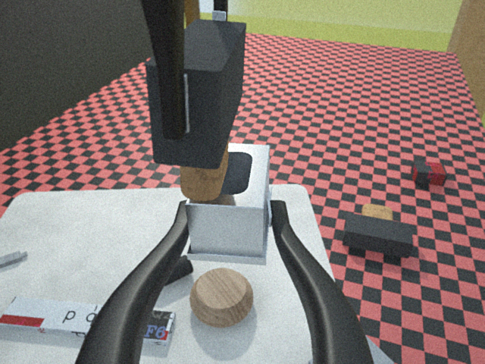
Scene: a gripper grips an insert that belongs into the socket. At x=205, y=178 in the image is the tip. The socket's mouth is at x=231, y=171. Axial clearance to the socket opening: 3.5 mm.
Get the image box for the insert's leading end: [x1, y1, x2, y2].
[182, 160, 226, 200]
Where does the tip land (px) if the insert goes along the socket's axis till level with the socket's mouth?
x=206, y=186
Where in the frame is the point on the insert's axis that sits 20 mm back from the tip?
x=205, y=128
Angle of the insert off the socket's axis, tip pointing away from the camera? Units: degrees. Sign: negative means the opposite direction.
-2.8
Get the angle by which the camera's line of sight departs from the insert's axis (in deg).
56.9°
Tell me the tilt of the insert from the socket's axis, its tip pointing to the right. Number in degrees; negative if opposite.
-4.5
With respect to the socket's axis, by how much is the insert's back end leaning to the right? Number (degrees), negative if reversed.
+4.5
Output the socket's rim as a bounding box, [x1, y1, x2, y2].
[209, 151, 252, 194]
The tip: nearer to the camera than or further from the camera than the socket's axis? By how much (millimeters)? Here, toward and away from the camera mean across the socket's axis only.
Nearer, 8.6 mm
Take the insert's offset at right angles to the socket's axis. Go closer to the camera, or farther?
Farther.
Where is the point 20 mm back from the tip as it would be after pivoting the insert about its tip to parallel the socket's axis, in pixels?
x=201, y=130
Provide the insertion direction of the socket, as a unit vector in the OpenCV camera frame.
[0.02, 0.80, 0.60]
